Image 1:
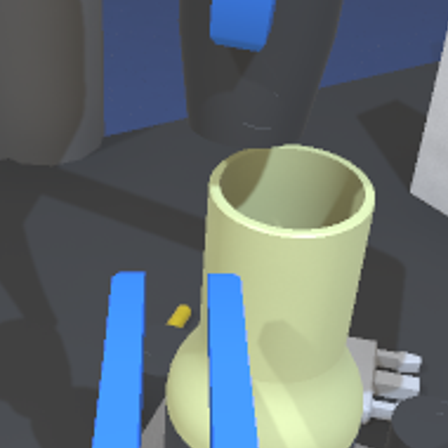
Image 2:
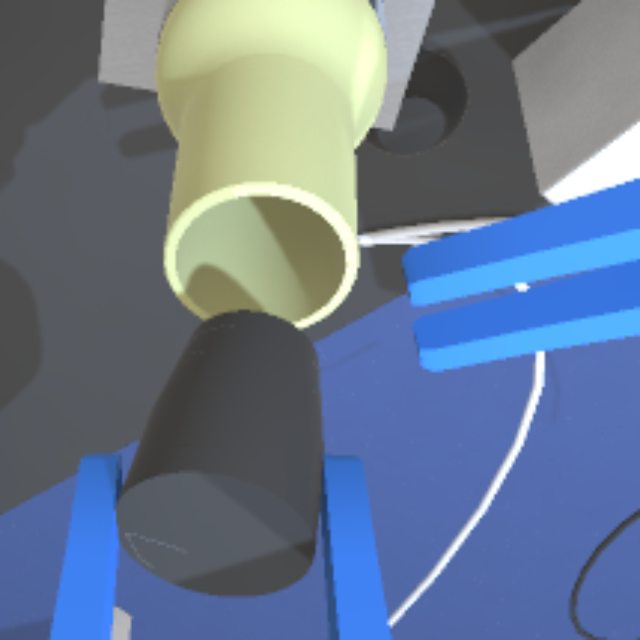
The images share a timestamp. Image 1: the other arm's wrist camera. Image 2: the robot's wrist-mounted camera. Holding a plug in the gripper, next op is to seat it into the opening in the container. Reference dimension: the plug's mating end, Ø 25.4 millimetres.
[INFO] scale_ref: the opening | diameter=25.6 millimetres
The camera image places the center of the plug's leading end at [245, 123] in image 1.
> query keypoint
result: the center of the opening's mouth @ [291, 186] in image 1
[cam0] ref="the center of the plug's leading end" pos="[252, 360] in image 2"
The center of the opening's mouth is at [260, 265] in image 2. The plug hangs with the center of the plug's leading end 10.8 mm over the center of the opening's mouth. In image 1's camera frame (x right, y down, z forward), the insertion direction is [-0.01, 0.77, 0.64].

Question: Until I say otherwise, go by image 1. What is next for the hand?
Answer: Tilt the plug's tail end 7° towards the camera, pivoting on its leading end. Move the plug 9.1 mm right and 1.5 mm towards the camera. Then push it straight in.
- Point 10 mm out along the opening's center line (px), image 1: [298, 137]
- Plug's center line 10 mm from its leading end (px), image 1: [252, 67]
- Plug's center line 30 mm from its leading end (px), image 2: [217, 516]
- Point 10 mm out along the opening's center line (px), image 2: [257, 310]
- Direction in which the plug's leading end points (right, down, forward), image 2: [0.20, -0.75, 0.63]
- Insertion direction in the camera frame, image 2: [0.08, -0.77, 0.64]
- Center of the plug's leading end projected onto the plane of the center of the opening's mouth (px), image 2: [255, 311]
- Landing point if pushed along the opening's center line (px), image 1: [240, 176]

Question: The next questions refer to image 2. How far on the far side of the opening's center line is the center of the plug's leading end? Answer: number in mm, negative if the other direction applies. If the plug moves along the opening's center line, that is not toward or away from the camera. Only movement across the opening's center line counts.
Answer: 9.3

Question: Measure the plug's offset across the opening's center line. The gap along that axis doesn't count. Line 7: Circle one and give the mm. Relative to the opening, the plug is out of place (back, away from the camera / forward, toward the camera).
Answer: Back, away from the camera, 9.3 mm
